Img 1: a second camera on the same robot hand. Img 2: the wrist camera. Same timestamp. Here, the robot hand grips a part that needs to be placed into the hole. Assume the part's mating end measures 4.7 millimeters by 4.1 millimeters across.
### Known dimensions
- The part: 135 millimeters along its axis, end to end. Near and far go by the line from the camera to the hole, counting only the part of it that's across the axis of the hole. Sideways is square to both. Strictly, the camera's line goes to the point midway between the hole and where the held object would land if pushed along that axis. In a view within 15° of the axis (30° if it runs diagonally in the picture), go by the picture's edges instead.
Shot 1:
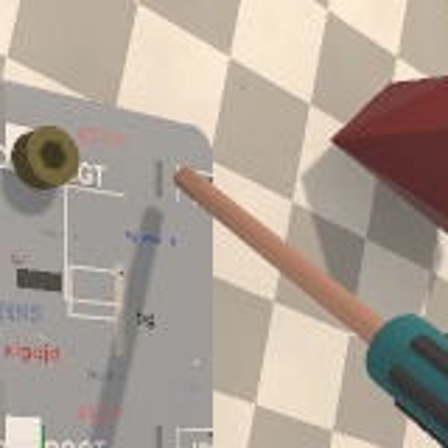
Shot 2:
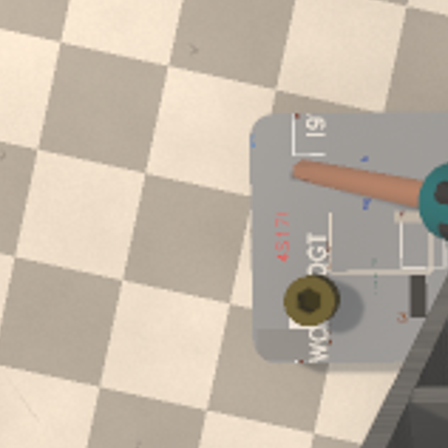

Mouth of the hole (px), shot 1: (53, 155)
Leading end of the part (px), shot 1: (182, 176)
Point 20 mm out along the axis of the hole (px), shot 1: (113, 134)
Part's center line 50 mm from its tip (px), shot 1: (310, 279)
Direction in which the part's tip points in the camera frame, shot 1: [-0.55, -0.51, 0.66]
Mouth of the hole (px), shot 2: (308, 301)
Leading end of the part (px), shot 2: (302, 170)
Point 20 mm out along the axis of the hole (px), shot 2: (285, 311)
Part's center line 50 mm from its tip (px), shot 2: (390, 188)
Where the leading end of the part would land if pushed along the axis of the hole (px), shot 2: (303, 170)
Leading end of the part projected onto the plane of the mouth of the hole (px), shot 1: (179, 177)
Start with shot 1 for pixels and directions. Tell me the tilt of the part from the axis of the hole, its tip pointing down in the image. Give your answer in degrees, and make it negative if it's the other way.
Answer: -26
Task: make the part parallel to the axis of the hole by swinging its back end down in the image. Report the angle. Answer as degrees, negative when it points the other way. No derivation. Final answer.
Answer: -26
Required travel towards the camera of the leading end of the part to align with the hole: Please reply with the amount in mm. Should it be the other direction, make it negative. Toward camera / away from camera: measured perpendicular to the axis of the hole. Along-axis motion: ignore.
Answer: 25.5
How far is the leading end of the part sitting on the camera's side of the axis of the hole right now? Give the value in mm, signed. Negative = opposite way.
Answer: -25.5
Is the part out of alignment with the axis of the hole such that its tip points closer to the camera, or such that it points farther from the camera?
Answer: Farther
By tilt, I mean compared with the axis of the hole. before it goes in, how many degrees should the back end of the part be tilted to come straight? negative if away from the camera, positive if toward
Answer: -18°
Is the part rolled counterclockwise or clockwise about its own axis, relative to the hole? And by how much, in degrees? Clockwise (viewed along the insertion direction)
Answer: Can't tell exactly from this view: somewhere between 12° clockwise and 18° counterclockwise. I'd look again from closer, or from another side.
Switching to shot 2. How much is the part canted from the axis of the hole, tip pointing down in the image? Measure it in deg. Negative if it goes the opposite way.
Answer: -4
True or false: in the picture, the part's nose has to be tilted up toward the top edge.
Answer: False
